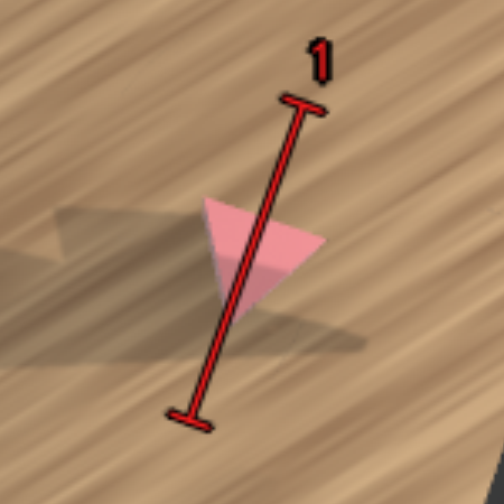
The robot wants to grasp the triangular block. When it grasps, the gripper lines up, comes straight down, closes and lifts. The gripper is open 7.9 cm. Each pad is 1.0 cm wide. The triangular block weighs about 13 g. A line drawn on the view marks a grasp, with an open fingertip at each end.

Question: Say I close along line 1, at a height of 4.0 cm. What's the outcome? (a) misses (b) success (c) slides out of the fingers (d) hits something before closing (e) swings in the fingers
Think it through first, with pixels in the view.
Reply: Open fingertips: (189, 420) and (303, 105)
Way in: clear.
Between the pads: nothing. They close 0.6 cm short of it.
Answer: a
